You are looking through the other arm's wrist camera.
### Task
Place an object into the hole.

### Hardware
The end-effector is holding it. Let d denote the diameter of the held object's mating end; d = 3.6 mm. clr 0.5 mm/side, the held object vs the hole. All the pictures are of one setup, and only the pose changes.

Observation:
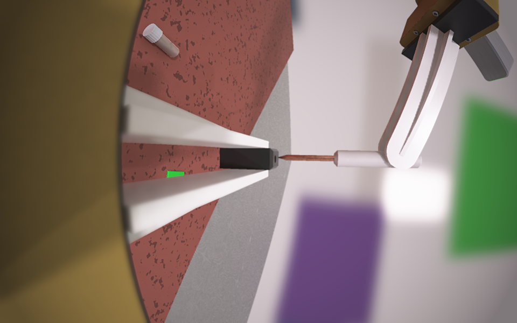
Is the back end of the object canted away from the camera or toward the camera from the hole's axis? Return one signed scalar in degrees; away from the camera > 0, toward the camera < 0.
0.0
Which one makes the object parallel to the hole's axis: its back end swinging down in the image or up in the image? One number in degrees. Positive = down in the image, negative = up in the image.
0.0
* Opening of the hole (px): (275, 159)

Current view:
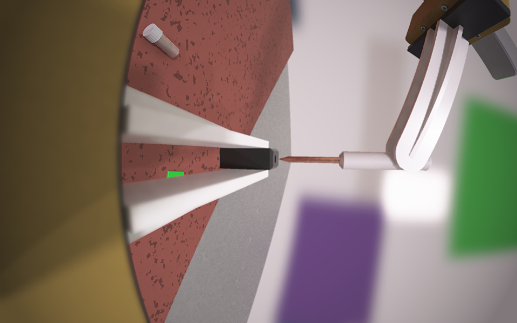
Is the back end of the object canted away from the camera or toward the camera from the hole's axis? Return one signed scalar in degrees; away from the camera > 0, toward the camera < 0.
0.0
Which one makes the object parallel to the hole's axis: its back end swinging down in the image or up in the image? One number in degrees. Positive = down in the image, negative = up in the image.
0.0
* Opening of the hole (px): (275, 159)

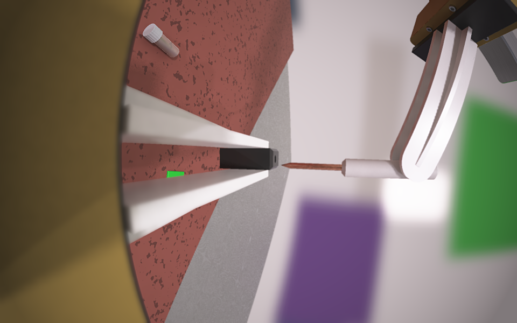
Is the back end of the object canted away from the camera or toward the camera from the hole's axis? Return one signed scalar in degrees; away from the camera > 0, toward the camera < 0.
-5.0
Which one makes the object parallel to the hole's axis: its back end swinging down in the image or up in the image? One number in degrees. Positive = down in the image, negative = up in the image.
-1.0
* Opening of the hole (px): (275, 159)

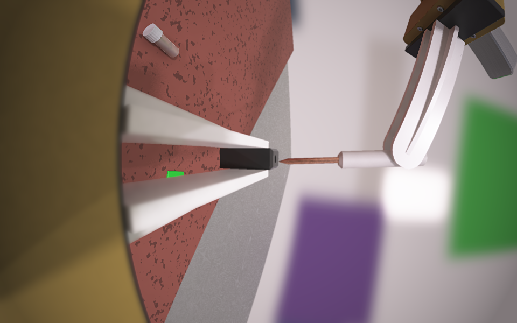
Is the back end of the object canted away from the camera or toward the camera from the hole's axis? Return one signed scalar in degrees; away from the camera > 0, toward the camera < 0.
2.7
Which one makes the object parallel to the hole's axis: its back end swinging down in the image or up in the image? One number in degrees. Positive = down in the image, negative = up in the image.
2.6
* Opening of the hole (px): (275, 159)

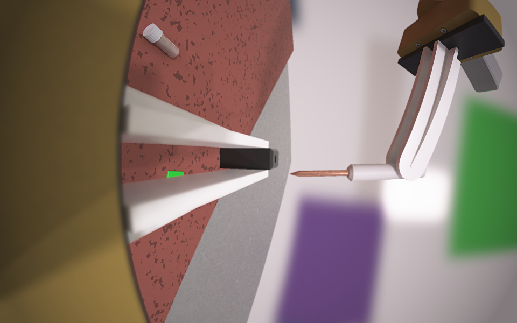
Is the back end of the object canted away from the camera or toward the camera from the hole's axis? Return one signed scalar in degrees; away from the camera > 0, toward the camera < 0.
9.5
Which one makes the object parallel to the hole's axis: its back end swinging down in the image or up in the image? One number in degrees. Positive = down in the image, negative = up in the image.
2.1
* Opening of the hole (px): (275, 159)
